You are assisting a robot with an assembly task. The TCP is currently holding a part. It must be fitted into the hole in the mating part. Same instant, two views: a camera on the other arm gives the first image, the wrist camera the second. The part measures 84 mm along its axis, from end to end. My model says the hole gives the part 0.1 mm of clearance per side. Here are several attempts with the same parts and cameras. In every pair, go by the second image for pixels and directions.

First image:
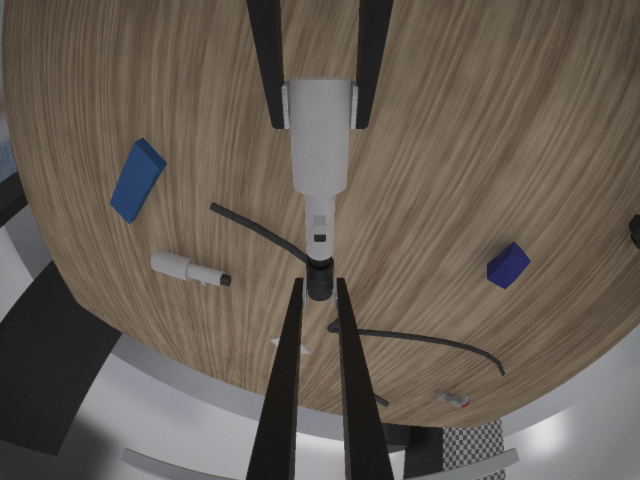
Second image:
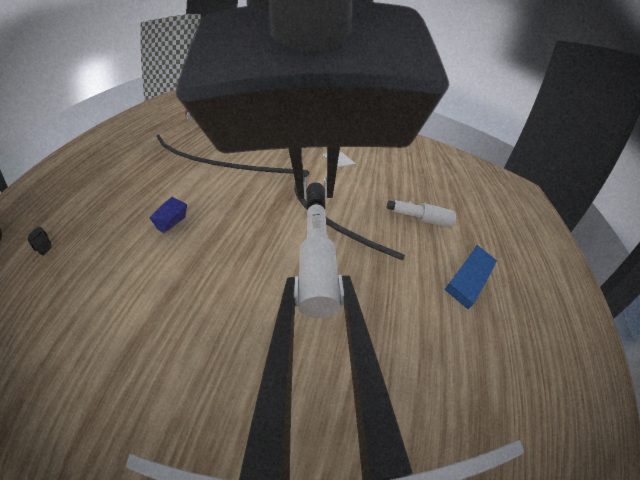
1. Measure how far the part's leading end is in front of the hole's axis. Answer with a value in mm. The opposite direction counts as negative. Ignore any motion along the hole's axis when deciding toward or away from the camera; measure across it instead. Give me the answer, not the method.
0

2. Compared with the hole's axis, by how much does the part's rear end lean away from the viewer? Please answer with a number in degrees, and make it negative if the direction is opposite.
0

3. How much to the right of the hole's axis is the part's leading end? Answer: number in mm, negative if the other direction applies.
0

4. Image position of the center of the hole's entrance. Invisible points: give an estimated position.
[316, 206]

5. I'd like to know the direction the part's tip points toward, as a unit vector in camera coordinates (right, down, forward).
[-0.03, -0.70, 0.72]

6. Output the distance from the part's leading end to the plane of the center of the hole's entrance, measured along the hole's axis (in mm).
1 mm

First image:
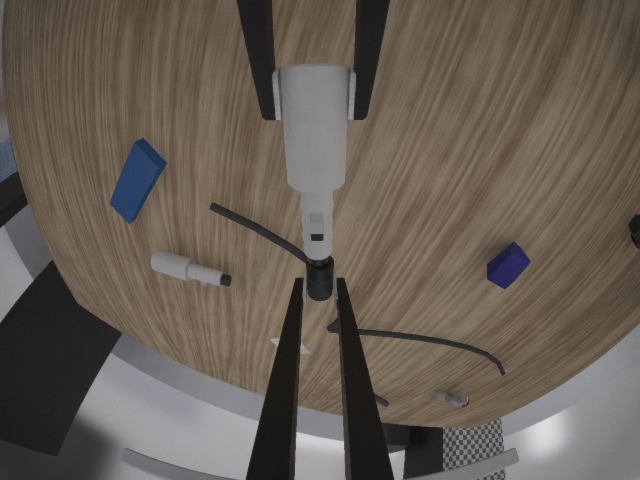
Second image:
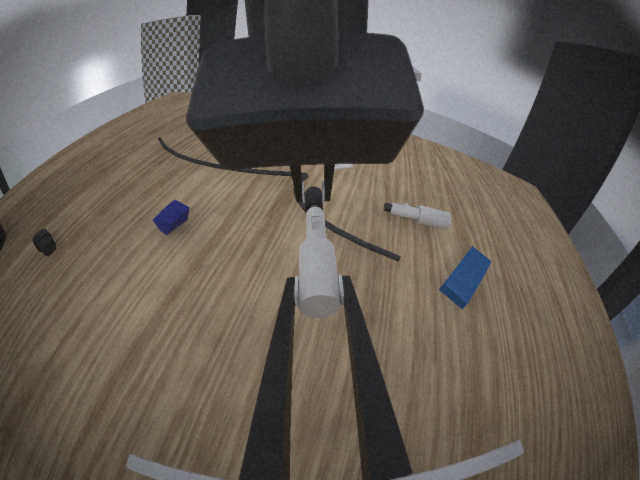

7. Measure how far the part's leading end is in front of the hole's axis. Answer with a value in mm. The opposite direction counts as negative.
5

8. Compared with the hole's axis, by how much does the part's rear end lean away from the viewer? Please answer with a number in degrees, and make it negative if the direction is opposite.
-2

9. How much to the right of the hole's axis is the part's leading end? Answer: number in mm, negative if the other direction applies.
1

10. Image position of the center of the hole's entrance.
[313, 210]

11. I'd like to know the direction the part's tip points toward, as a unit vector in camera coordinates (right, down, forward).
[-0.04, -0.67, 0.74]

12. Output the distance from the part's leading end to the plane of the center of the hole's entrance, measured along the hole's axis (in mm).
6 mm

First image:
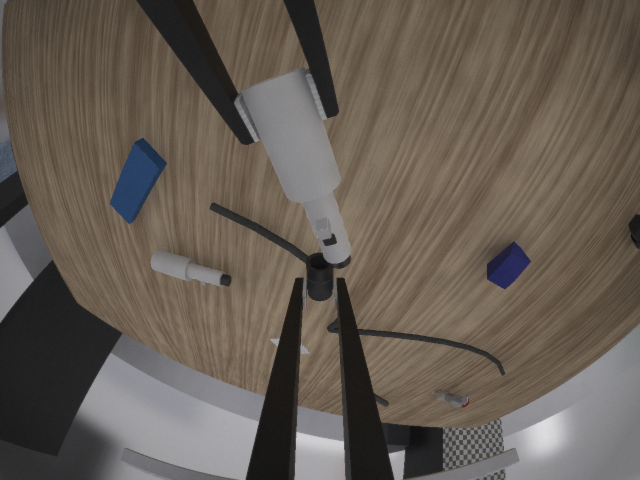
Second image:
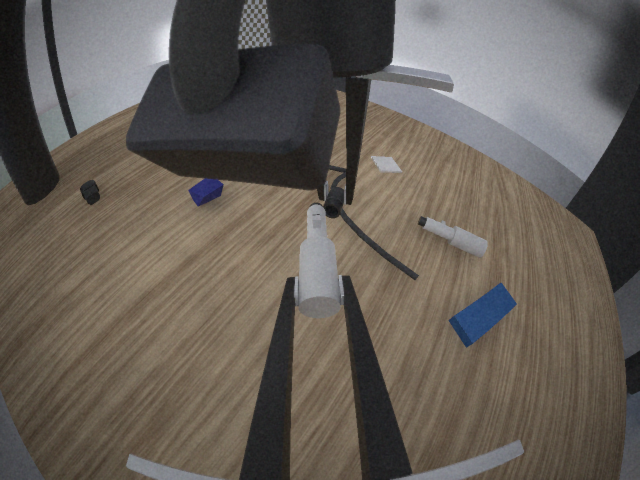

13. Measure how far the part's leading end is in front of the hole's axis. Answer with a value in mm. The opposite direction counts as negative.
3

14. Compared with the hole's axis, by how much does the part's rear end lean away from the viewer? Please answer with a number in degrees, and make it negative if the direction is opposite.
-7

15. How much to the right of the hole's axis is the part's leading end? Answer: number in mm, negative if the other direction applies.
-11

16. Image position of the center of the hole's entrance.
[331, 211]

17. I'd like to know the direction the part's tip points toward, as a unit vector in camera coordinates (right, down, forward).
[-0.03, -0.70, 0.72]

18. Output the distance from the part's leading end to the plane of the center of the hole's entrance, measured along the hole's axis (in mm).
6 mm

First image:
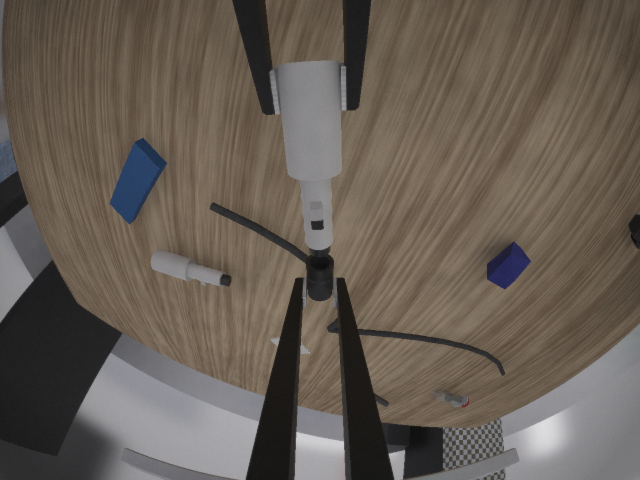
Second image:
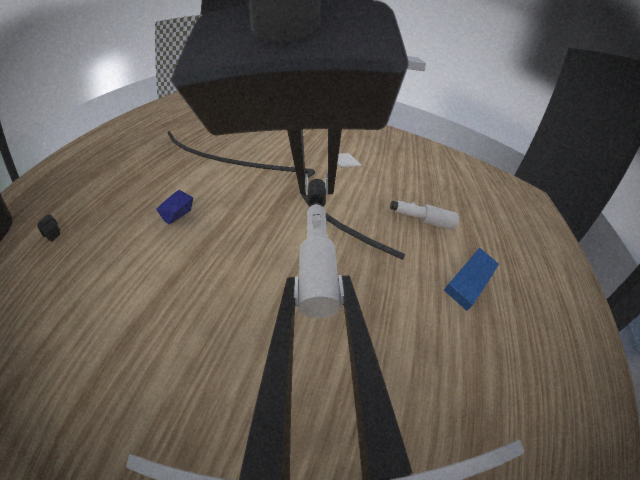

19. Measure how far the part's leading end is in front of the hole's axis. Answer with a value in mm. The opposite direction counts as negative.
0

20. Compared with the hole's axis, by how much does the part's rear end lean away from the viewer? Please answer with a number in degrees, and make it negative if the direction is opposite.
1

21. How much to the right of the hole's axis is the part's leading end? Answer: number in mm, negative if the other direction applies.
0

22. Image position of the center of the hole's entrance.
[316, 202]

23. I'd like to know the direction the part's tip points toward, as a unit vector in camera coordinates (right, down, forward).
[-0.03, -0.70, 0.72]

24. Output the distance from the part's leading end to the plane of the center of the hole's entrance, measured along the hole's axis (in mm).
7 mm

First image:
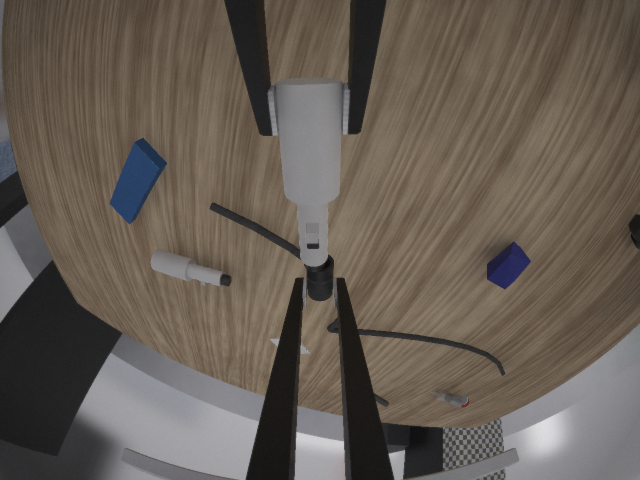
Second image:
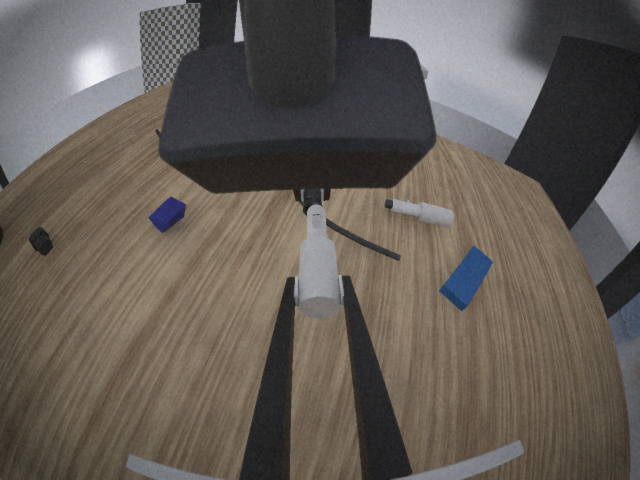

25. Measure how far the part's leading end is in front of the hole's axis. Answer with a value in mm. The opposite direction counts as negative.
3

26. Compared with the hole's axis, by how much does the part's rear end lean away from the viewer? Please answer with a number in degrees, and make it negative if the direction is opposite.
-3

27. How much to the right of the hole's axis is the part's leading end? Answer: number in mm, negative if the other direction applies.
3

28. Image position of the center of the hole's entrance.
[312, 210]

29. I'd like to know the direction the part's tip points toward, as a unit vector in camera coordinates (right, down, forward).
[-0.03, -0.70, 0.72]

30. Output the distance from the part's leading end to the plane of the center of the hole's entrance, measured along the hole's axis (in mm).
1 mm
